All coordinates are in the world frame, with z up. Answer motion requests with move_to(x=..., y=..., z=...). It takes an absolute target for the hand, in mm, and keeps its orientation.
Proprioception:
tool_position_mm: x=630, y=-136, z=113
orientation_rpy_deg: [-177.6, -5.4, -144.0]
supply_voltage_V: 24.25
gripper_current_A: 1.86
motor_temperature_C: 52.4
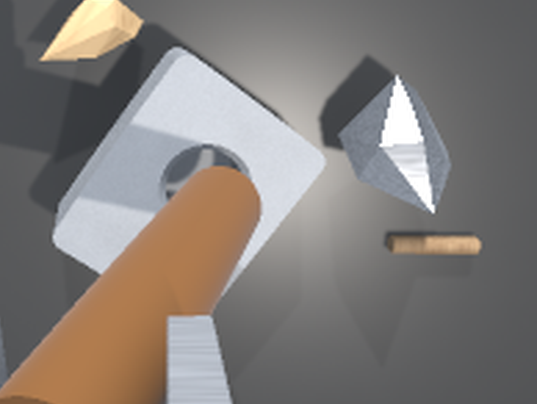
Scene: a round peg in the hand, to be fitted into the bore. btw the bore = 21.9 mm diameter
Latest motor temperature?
52.4 C
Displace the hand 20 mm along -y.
move_to(x=630, y=-156, z=113)
